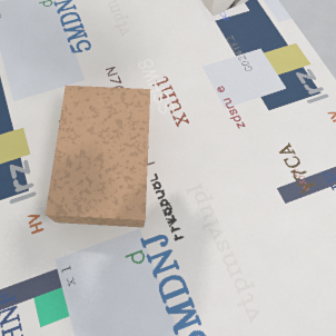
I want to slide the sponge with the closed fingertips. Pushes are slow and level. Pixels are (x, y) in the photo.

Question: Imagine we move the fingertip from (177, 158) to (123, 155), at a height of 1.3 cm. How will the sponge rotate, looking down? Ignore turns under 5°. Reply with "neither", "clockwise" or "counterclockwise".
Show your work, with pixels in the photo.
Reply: In the photo, it goes mostly left.
The center of mass is at (103, 154).
The push's line passes through the center of mass.
Pushing left, through the center of mass, slides it with almost no turn.
Answer: neither
